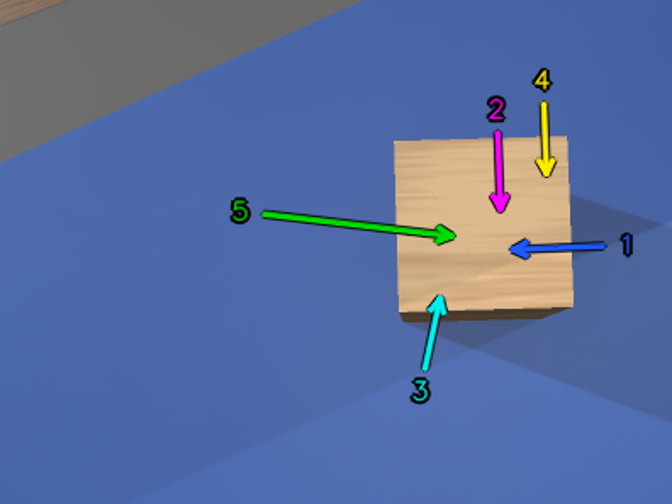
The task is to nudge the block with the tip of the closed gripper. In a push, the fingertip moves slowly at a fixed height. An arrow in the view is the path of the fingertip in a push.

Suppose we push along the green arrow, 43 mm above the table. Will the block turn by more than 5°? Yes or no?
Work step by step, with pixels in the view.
The push goes from (264, 214) to (451, 235).
In the view, it goes mostly right.
The center of mass is at (476, 239).
The push's line passes through the center of mass.
Pushing right, through the center of mass, slides it with almost no turn.
Answer: No
